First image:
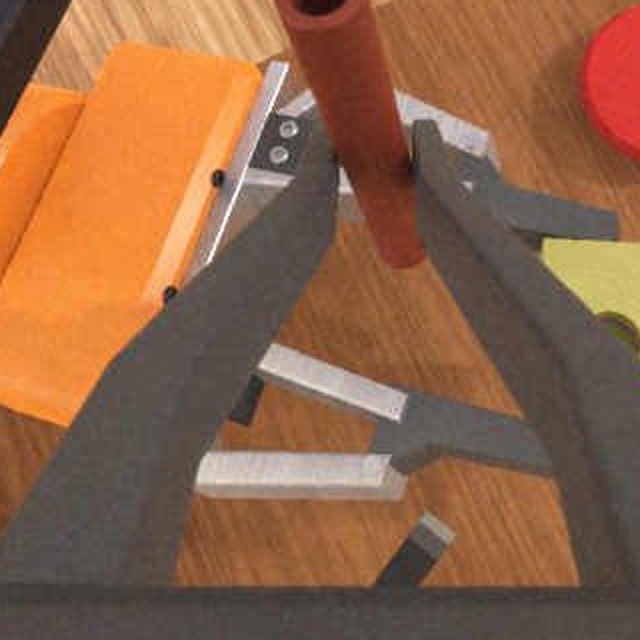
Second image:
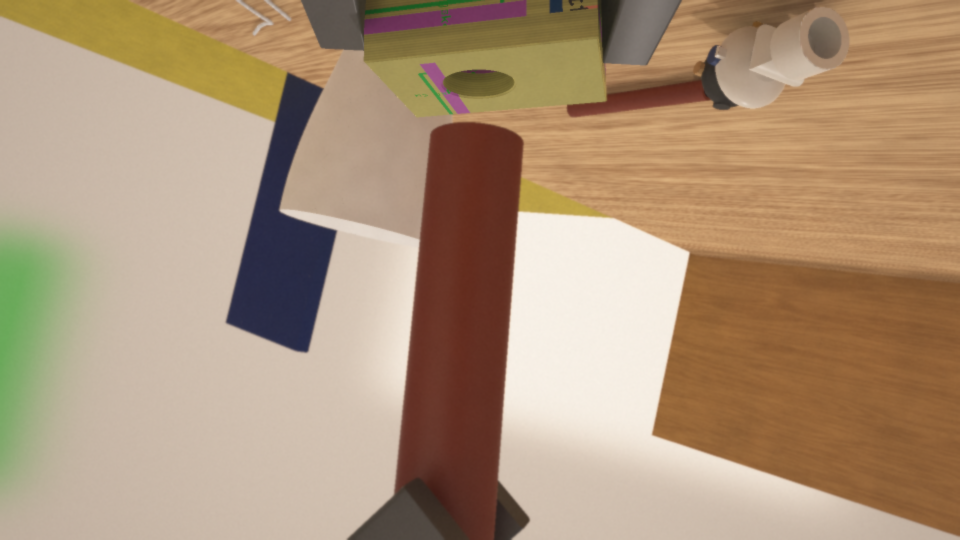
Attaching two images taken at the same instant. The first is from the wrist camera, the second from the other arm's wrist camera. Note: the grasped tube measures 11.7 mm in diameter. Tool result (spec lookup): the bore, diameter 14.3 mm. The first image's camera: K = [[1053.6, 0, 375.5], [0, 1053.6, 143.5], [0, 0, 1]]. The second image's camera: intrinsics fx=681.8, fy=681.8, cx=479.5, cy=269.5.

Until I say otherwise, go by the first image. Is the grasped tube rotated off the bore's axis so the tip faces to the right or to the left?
right

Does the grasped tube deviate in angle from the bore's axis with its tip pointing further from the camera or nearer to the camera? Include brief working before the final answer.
Tip at (403, 243)
50 mm back along its center line: (374, 154)
If it were straight, that would be at (395, 135)
The difference has a component of 22.1 px nearer to the camera
At about 5.27 px/mm, that's 22.1 / 5.27 = 4.2 mm
Its tail end leans asin(4.2 / 50) = 5° that way, so its tip points further from the camera
Answer: further

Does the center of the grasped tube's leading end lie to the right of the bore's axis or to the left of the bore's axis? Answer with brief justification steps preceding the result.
Tip at (403, 243), bore at (610, 340)
Gap along the axis ≈ 26.8 mm
Pushed straight in, it lands at (407, 285)
Its miss has a component of 210.5 px to the left
Scale that way ≈ 4.35 px/mm
Offset = 210.5 / 4.35 = 48.4 mm
Answer: left

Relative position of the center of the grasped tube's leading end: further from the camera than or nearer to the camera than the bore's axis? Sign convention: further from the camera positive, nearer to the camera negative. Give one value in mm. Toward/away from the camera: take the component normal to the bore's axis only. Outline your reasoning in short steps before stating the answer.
The first image: tip at (403, 243), bore at (610, 340)
The second image: tip at (476, 140), bore at (478, 84)
Let g be the gap along the axis, d the offset away from the first image's camera, and s the offset to the right in the first image
s ≈ -48.4 mm
In the first image it looks -2.3 mm out along the axis: 0.32 g + 0.9 d + 0.28 s = -2.3
In the second image it looks 6.6 mm out along the axis: 0.93 g - 0.03 d + 0.38 s = 6.6
Solving: g = 27.0 mm, d = 2.9 mm
Answer: 2.9
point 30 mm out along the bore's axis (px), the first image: (632, 298)
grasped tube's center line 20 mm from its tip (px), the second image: (462, 299)
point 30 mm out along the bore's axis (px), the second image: (479, 233)
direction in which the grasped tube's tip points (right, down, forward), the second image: [0.08, -0.98, 0.17]
